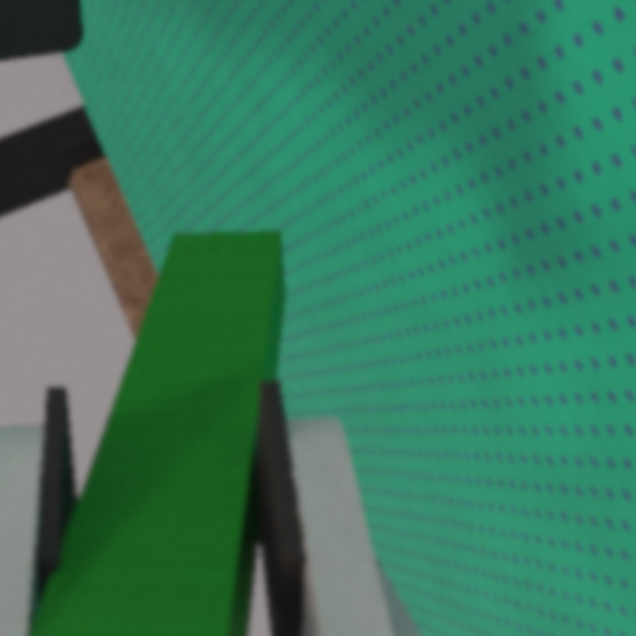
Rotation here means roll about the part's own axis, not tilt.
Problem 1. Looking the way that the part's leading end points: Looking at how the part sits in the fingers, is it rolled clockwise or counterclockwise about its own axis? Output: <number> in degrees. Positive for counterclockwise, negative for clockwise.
3
